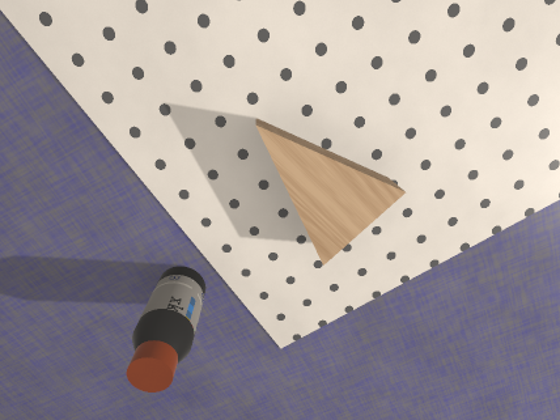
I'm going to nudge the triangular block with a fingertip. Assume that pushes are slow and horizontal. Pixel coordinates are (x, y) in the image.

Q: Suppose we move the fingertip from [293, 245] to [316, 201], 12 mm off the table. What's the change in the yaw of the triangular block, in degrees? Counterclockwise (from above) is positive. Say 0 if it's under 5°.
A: 28
